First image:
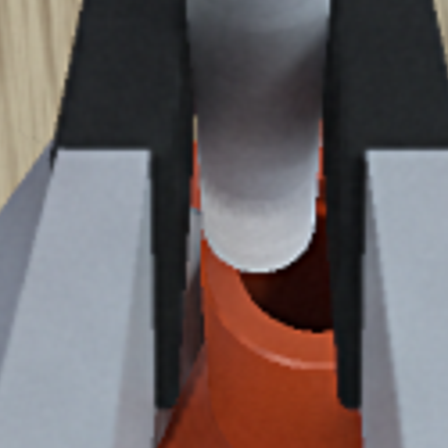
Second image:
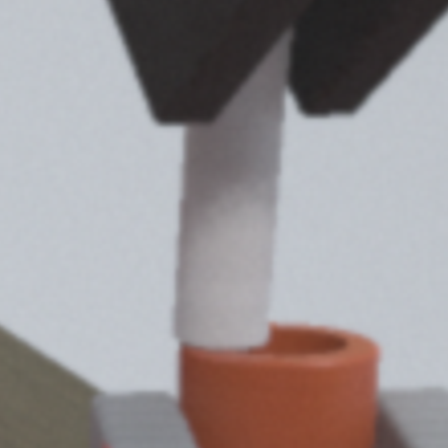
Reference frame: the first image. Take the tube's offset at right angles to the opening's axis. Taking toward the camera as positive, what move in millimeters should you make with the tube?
3 mm
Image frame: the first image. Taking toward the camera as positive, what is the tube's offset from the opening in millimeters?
-3 mm
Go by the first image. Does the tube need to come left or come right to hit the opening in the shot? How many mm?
Right, 5 mm
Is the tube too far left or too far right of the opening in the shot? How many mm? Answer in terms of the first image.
Left, 5 mm
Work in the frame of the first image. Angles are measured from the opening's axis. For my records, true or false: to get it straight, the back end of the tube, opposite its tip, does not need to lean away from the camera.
False
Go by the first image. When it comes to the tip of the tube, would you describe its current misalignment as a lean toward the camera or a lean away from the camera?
Away
